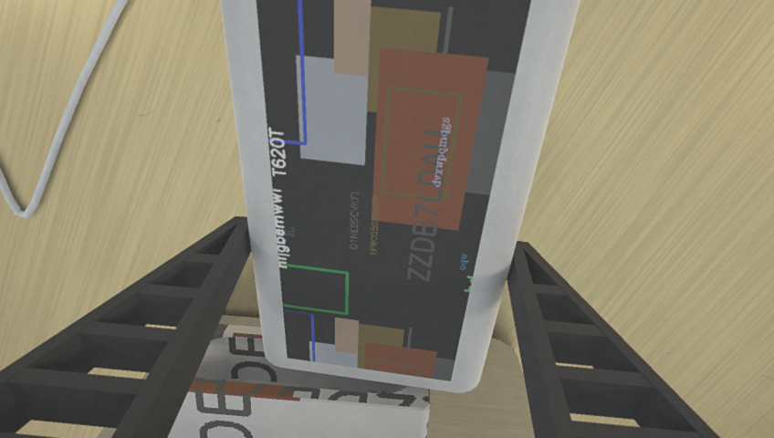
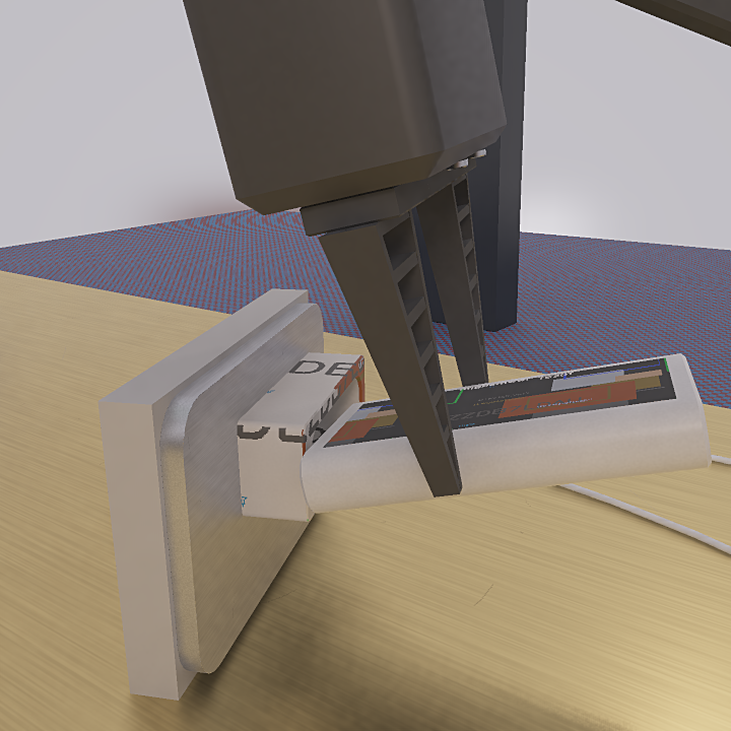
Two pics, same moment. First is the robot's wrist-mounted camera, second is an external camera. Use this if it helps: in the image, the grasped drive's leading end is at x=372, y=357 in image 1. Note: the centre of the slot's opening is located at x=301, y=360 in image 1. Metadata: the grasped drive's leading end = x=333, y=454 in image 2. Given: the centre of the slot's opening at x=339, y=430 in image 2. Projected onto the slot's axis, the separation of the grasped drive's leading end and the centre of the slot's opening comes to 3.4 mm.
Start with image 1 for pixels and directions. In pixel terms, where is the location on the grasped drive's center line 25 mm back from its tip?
x=376, y=286

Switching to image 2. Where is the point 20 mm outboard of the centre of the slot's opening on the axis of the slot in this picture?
x=405, y=434

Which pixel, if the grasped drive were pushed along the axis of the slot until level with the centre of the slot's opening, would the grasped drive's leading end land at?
x=322, y=453

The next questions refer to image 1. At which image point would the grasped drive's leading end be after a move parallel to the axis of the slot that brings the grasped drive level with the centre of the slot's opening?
x=371, y=367

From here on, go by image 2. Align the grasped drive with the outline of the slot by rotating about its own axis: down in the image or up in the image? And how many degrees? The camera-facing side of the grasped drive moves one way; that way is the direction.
down, 3 degrees

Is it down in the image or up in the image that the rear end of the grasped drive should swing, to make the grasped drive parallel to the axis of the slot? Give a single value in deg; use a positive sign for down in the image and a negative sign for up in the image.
11

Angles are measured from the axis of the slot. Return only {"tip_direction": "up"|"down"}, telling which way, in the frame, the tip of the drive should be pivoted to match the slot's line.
{"tip_direction": "up"}

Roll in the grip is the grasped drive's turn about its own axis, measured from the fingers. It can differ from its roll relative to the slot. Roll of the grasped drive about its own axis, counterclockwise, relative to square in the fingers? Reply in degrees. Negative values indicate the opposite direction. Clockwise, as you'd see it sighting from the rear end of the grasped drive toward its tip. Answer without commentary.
-3

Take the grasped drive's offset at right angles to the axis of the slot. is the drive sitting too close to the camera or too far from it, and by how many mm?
too close to the camera, 17 mm

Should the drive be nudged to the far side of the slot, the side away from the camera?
Yes

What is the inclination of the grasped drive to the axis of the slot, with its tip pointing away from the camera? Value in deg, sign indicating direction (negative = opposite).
6

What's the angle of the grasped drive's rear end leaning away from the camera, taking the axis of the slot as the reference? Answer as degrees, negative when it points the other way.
-6

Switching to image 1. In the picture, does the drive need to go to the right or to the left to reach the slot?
It needs to go to the left.

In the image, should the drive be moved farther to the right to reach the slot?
No

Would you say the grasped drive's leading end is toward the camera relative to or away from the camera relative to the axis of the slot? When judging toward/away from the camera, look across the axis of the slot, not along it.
toward

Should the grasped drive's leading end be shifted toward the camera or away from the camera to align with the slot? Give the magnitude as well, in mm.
away, 3 mm
